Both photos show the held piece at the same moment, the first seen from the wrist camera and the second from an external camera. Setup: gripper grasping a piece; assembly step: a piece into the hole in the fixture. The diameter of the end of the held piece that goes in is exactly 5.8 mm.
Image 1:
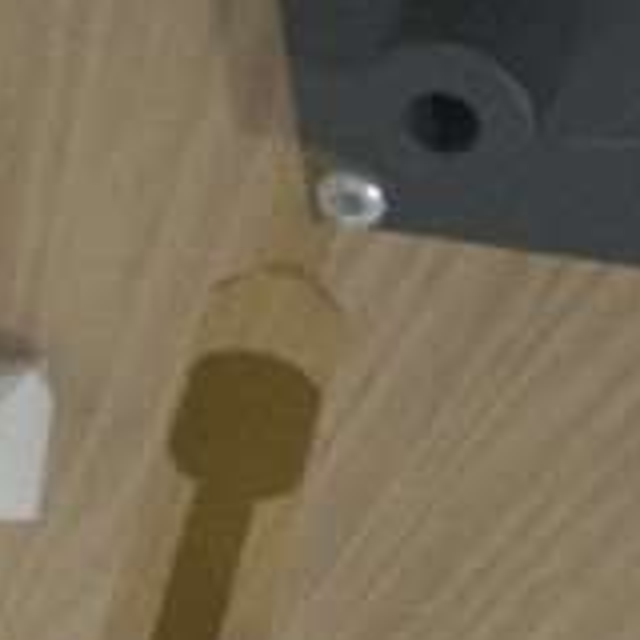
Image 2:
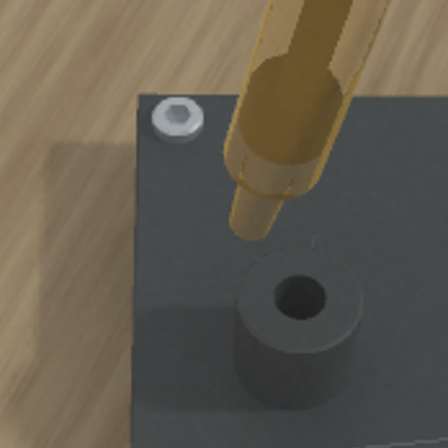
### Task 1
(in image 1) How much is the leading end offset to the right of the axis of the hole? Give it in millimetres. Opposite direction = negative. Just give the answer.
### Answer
-7
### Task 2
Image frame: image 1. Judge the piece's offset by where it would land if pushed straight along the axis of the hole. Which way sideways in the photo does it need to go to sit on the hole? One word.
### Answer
right
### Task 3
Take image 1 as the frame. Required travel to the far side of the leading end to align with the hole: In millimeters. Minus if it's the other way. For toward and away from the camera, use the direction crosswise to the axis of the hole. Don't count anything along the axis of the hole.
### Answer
0
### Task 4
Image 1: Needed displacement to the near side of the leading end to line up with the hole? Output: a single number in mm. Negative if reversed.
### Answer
0
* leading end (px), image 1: (317, 170)
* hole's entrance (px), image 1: (441, 123)
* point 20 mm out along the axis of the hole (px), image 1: (354, 302)
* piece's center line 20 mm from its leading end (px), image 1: (257, 383)
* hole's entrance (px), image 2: (300, 297)
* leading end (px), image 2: (249, 222)
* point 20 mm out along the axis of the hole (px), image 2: (310, 197)
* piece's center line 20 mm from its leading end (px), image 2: (283, 129)
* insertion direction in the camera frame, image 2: [-0.05, 0.59, 0.81]
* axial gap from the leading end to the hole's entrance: 10 mm
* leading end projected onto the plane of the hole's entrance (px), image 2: (246, 273)
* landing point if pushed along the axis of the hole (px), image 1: (364, 82)
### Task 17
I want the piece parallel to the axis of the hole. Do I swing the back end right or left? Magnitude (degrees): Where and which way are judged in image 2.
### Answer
left, 8.3 deg
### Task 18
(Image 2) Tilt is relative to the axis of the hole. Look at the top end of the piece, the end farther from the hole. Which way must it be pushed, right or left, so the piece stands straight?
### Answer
Left
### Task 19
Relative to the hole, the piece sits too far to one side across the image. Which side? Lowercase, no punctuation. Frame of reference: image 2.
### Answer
left
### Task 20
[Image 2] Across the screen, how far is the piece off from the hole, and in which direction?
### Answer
6 mm to the left
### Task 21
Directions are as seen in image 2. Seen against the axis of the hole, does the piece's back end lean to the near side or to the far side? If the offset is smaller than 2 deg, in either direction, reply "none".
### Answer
near side
